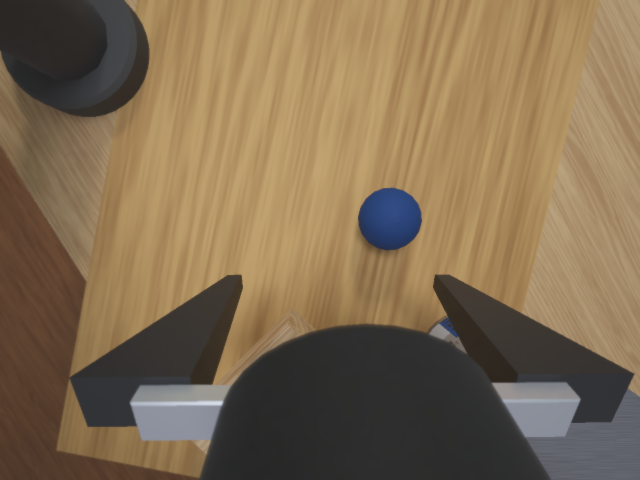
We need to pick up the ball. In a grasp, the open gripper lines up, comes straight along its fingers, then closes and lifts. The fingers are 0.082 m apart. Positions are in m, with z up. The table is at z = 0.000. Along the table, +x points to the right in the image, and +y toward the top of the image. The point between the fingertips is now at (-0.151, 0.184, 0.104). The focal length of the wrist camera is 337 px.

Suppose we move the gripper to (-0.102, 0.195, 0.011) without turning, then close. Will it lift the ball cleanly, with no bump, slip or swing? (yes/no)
no

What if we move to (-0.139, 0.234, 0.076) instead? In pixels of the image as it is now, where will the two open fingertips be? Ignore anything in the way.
(278, 171) and (440, 172)

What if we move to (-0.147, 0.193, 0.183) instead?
(174, 303) and (592, 302)
